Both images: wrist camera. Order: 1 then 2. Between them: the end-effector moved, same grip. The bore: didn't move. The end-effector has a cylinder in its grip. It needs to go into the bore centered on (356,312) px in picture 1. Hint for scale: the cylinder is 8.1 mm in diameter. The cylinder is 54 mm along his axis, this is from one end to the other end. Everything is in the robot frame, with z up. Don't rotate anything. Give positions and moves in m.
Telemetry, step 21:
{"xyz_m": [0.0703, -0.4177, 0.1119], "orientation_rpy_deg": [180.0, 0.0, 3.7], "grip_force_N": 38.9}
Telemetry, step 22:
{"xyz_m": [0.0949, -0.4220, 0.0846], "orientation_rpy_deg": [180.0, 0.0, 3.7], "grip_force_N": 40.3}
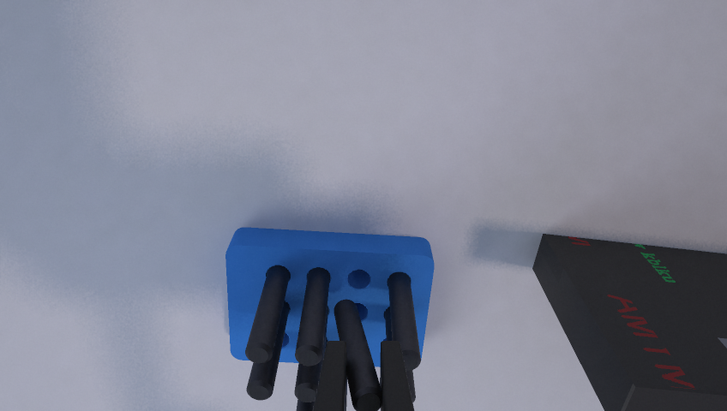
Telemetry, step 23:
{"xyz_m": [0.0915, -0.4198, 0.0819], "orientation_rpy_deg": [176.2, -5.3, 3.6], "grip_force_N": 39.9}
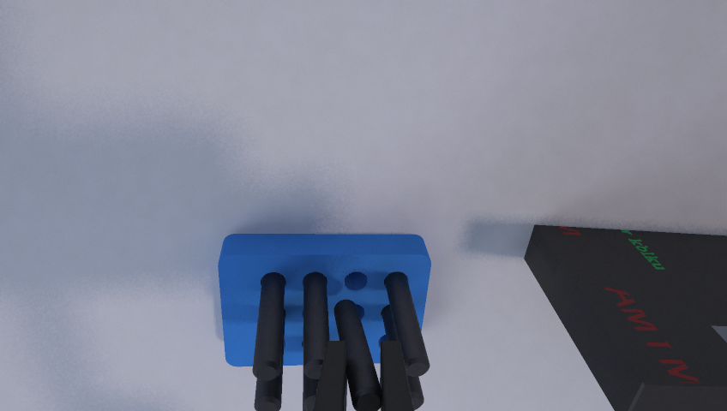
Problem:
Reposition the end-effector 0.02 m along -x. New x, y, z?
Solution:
[0.0715, -0.4198, 0.0819]
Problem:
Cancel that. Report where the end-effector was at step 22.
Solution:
[0.0949, -0.4220, 0.0846]
